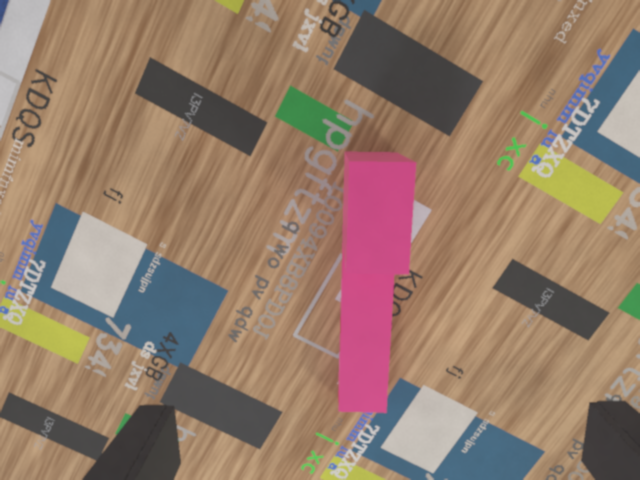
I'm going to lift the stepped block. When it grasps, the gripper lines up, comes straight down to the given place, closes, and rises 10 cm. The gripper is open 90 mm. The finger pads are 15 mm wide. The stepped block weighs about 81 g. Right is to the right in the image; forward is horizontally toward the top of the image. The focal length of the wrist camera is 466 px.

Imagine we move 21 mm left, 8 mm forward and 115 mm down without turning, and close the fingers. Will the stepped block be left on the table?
No

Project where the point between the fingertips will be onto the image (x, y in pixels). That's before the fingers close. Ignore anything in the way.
(308, 252)

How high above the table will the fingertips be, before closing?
26 mm
